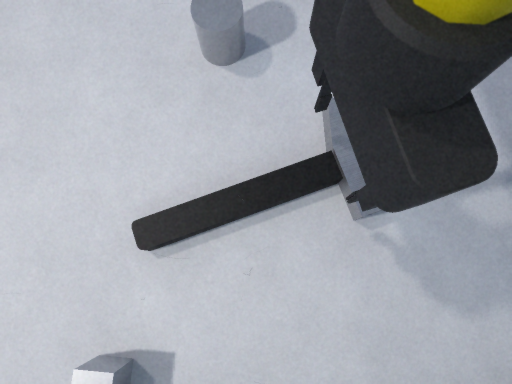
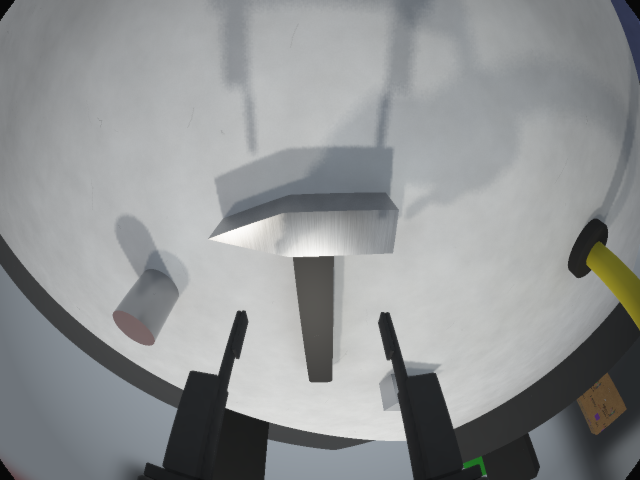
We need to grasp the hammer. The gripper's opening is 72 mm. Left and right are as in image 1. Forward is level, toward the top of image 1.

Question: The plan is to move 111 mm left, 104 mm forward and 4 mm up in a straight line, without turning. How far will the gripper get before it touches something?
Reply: All the way
